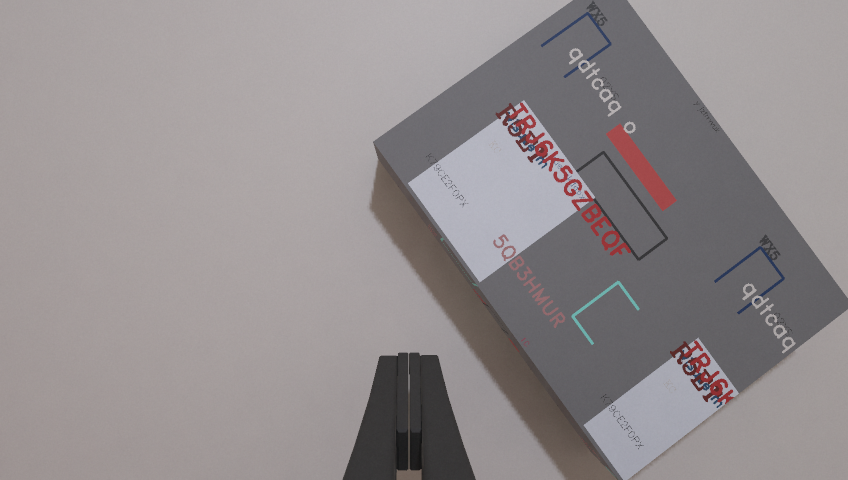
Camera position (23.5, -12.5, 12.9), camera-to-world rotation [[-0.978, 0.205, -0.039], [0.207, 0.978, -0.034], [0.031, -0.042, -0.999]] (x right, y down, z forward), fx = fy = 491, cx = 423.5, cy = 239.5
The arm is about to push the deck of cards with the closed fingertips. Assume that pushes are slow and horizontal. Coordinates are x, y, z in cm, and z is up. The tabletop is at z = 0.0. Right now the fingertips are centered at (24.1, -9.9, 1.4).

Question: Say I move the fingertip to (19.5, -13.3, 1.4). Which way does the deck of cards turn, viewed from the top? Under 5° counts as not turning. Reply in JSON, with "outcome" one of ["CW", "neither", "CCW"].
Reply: {"outcome": "CW"}

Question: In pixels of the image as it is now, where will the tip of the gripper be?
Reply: (567, 190)
